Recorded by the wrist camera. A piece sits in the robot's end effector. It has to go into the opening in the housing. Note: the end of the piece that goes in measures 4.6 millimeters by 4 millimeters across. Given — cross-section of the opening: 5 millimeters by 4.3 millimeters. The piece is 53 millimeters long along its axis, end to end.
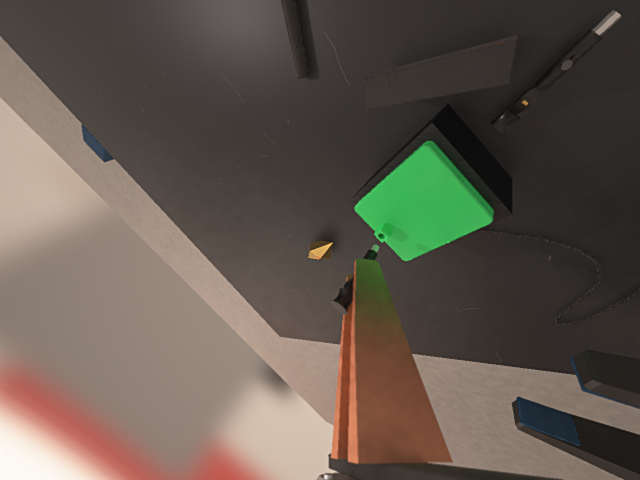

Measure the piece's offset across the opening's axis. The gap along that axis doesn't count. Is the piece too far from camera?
Yes

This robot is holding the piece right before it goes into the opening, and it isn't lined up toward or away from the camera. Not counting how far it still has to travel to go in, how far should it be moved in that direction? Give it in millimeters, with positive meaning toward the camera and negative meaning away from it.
+2 mm
